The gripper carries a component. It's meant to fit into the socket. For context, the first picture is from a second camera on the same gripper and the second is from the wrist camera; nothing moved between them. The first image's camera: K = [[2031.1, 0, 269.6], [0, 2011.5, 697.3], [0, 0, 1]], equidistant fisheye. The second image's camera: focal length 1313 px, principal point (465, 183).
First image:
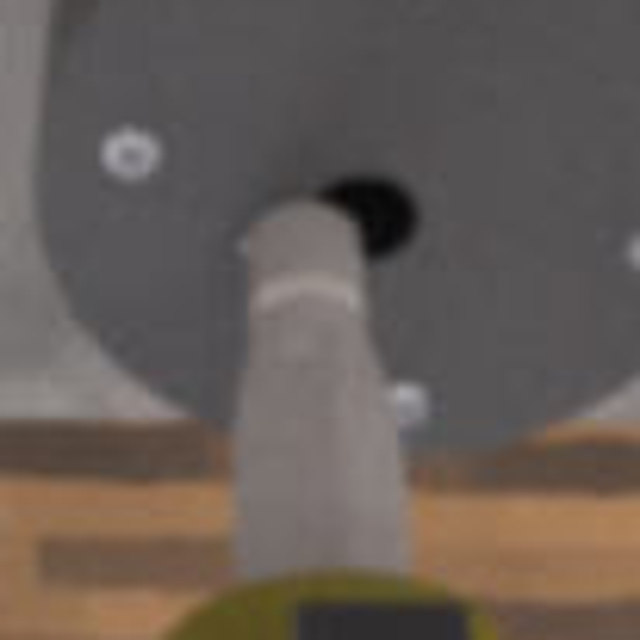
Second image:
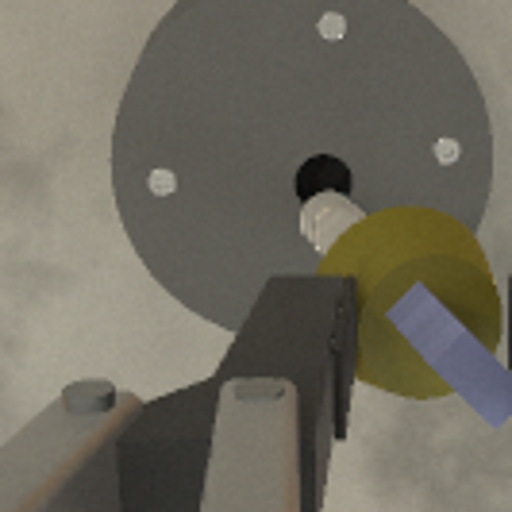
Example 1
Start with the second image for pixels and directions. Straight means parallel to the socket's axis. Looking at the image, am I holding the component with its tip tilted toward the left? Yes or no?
Yes

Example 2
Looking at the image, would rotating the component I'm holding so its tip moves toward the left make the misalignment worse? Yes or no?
Yes

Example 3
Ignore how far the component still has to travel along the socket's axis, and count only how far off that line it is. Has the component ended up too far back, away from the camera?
Yes
